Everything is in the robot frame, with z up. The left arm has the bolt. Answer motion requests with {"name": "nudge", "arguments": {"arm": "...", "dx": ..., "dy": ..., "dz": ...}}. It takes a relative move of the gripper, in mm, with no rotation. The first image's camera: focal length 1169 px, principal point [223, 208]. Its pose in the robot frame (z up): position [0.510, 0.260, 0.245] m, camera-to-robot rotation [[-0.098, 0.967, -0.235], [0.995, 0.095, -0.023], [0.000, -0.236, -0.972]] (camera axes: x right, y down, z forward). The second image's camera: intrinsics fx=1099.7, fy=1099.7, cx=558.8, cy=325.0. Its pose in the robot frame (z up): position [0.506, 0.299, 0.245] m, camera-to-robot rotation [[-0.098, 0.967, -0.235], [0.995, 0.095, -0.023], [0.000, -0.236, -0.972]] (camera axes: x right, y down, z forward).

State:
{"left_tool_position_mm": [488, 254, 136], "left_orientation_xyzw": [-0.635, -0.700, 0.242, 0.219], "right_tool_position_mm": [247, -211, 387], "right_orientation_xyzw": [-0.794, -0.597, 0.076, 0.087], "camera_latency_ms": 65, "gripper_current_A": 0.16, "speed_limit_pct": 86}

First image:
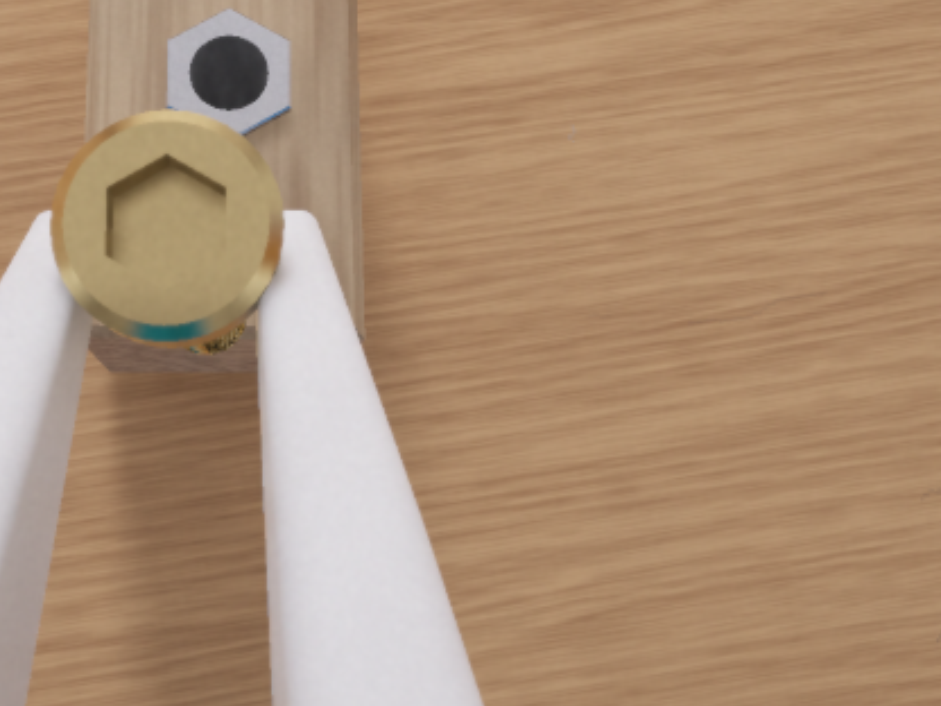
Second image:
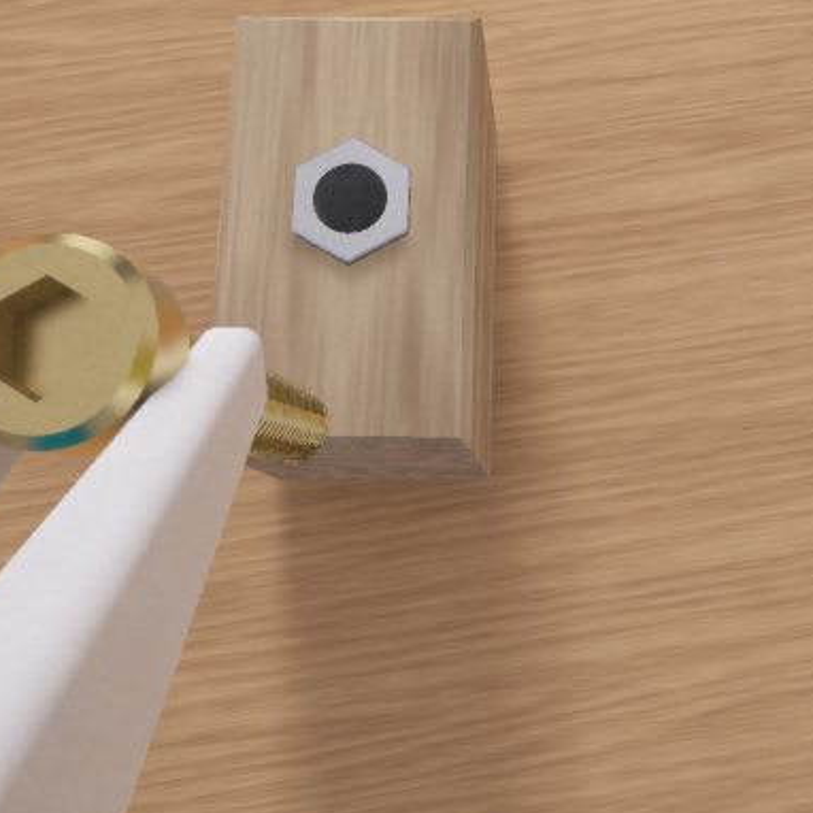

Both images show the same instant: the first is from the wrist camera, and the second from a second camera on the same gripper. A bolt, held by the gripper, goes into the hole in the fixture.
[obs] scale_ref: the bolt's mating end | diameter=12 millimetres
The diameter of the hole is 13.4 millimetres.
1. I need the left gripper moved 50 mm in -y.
{"name": "nudge", "arguments": {"arm": "left", "dx": 0, "dy": -50, "dz": 0}}
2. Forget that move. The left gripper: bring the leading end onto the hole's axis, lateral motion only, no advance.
{"name": "nudge", "arguments": {"arm": "left", "dx": -44, "dy": -1, "dz": 0}}
